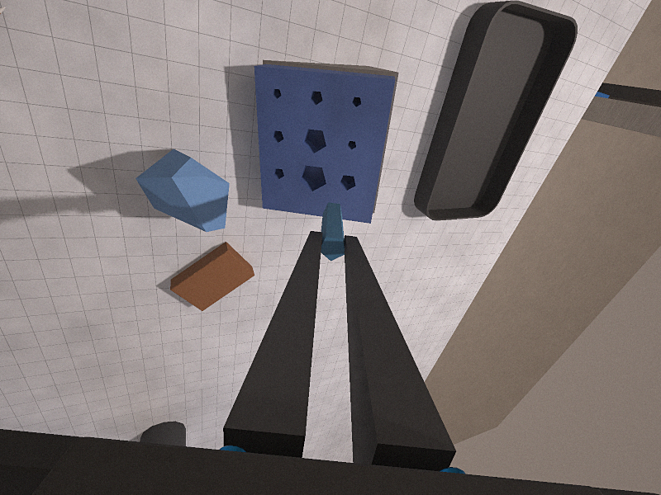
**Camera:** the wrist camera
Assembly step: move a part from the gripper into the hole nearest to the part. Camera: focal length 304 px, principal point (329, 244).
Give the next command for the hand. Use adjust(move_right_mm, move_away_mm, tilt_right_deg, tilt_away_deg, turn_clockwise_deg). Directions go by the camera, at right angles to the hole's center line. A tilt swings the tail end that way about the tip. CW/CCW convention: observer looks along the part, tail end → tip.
adjust(4.5, -1.7, -5, 12, -3)
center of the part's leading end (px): (333, 211)
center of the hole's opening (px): (347, 182)
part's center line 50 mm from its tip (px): (332, 236)
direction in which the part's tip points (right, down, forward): [0.01, -0.39, 0.92]
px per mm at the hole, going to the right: 1.1
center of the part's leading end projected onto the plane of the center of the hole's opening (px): (342, 182)
